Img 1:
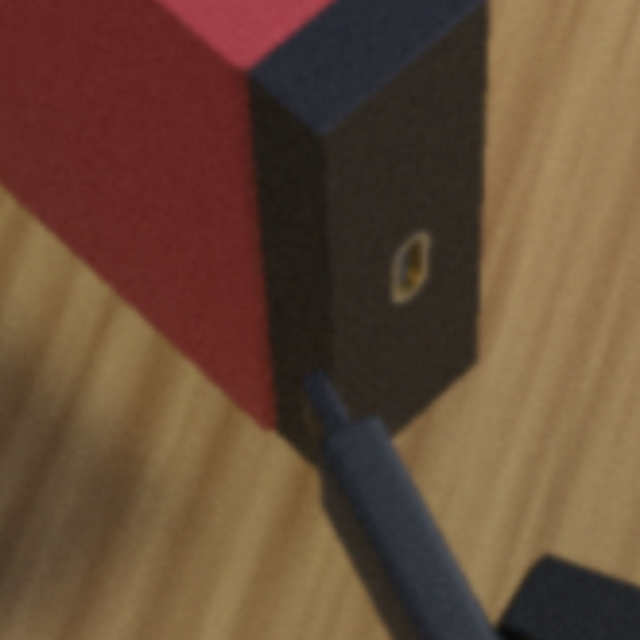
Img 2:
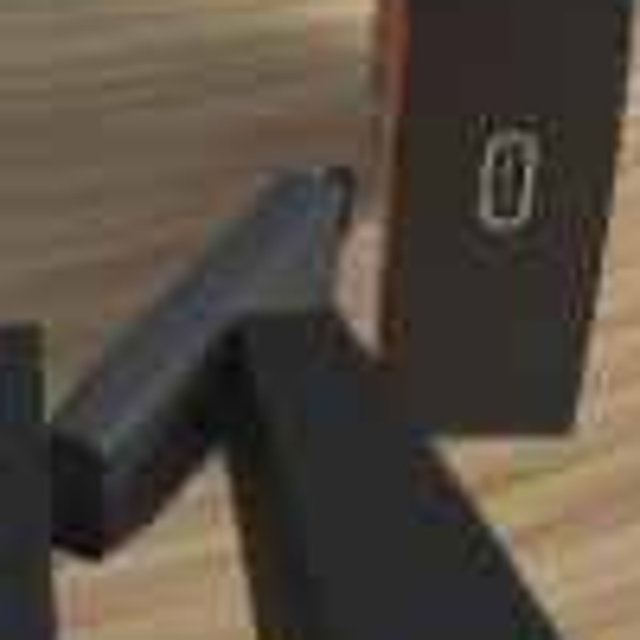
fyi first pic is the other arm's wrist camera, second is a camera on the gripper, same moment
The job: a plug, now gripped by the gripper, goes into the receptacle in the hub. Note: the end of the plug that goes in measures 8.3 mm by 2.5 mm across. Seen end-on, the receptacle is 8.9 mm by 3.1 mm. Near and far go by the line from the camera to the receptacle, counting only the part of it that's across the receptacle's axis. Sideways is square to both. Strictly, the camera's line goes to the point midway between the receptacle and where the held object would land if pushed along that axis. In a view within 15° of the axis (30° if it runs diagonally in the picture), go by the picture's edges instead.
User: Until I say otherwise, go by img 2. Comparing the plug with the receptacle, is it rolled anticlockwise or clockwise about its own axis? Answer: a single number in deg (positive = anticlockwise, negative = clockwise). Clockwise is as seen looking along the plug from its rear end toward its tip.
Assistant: -1
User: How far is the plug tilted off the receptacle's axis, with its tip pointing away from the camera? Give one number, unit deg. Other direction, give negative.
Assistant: 2
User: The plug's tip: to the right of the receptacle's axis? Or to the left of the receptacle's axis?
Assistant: left
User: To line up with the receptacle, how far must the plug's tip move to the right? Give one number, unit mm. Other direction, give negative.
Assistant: 15
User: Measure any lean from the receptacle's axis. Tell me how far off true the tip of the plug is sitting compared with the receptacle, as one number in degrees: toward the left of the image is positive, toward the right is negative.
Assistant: -19°
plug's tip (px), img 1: (313, 393)
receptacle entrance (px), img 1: (410, 268)
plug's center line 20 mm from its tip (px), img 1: (414, 584)
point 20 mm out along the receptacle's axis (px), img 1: (573, 411)
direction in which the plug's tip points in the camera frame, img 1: [-0.44, -0.74, 0.50]
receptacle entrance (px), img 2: (507, 181)
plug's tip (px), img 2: (341, 201)
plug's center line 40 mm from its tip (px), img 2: (107, 462)
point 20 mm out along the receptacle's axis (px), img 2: (517, 310)
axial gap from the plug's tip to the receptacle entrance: 3 mm
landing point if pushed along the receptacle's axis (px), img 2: (342, 186)
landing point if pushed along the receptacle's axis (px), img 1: (292, 374)
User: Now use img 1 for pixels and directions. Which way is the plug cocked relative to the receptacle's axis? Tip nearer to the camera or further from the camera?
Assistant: further
